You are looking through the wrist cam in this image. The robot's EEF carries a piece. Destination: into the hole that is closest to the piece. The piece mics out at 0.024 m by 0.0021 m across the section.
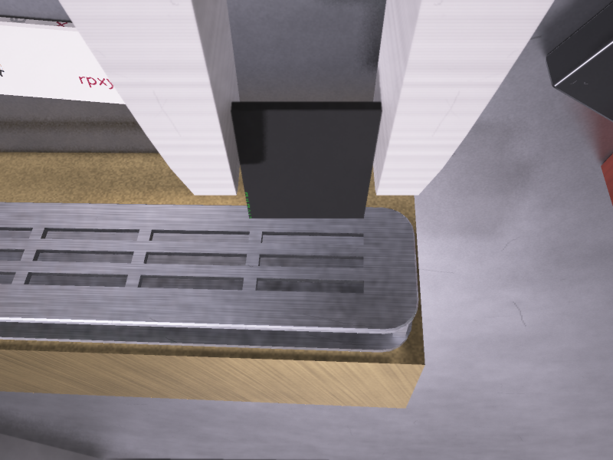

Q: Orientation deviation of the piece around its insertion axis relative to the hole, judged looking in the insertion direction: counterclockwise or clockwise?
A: counterclockwise
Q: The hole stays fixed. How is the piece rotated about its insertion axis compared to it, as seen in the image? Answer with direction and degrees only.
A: counterclockwise 3 degrees
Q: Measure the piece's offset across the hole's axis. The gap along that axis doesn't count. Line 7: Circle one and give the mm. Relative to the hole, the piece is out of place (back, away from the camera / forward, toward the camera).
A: Back, away from the camera, 1.1 mm
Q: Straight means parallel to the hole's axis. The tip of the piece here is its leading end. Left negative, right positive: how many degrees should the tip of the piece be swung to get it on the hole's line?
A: 3°
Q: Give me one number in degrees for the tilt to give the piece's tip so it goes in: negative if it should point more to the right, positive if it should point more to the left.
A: -3°
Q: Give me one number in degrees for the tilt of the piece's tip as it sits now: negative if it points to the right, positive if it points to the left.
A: +3°
